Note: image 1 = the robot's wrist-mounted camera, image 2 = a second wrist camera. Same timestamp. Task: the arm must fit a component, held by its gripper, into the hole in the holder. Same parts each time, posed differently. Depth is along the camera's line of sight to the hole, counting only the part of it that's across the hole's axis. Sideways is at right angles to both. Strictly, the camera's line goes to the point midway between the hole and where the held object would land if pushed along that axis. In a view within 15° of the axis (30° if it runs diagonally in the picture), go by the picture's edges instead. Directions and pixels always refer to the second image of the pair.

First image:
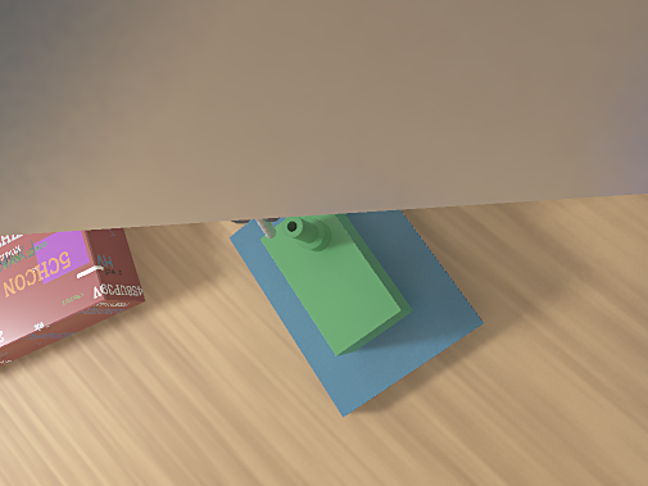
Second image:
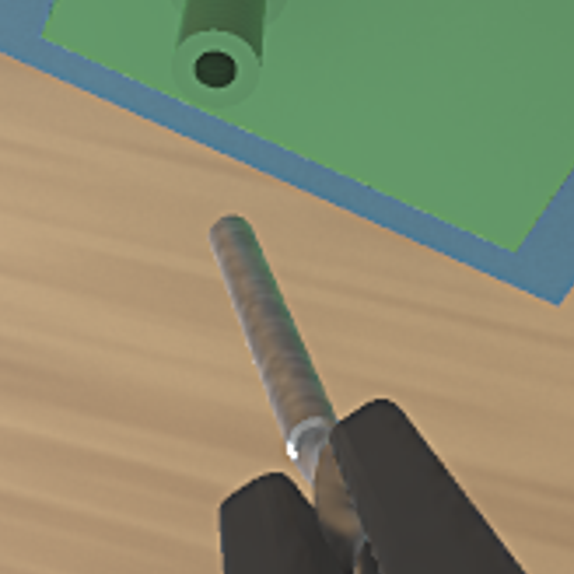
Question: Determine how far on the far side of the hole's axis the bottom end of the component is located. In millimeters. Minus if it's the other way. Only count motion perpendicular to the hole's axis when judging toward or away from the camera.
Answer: +3.5
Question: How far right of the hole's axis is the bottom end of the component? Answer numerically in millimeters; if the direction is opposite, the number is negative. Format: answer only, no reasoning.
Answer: +2.5

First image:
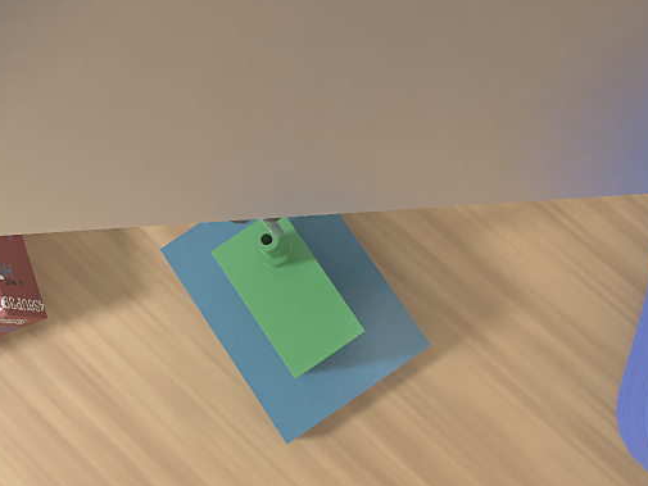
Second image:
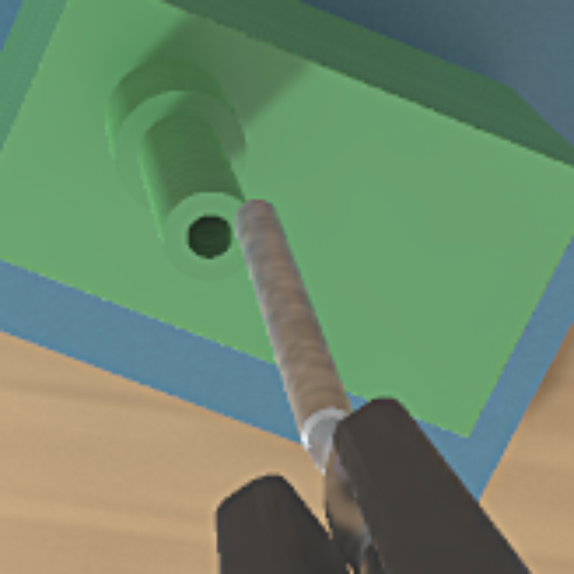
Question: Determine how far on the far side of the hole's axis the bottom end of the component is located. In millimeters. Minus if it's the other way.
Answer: -1.9
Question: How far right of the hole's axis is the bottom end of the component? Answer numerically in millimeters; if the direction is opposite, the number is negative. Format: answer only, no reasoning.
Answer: +3.5

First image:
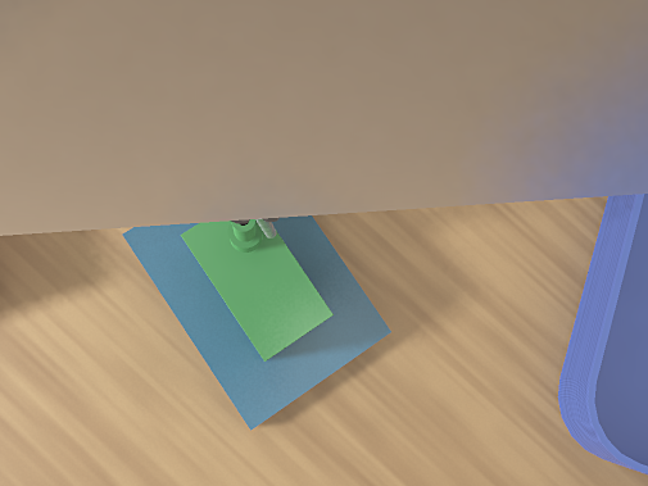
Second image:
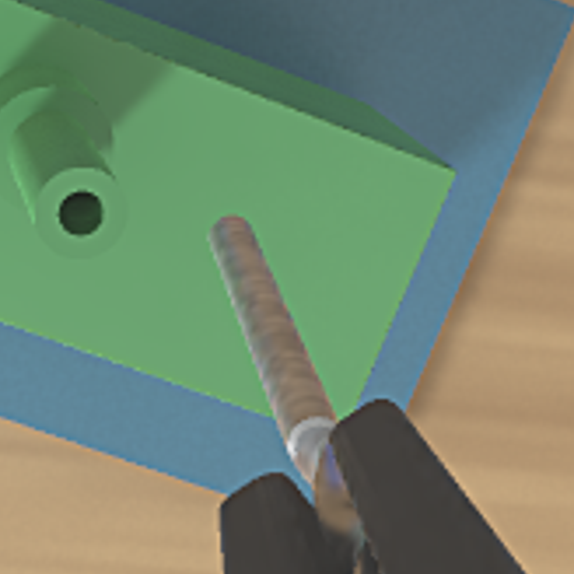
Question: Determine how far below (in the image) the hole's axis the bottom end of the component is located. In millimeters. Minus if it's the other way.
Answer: -0.2
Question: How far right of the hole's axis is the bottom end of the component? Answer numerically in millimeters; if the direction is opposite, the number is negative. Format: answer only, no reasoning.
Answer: +9.5

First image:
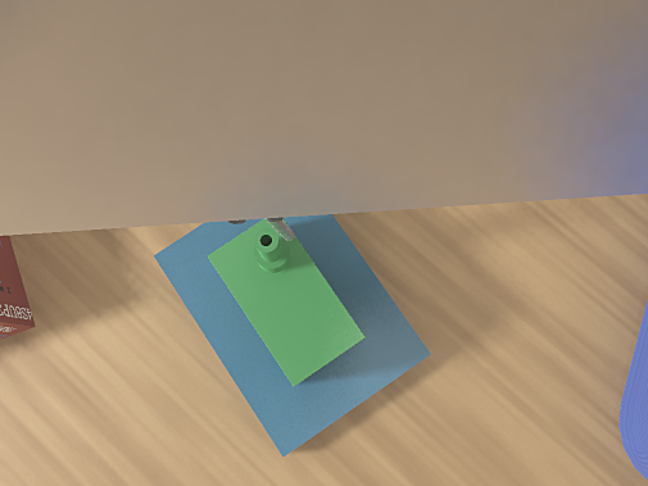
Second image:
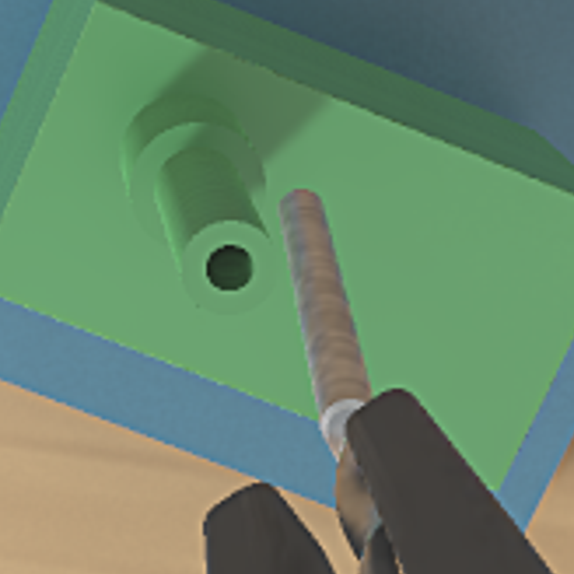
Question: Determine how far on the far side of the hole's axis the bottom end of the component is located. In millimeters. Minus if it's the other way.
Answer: -2.0
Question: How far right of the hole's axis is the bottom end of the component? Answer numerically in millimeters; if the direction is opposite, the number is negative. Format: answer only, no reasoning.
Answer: +6.3
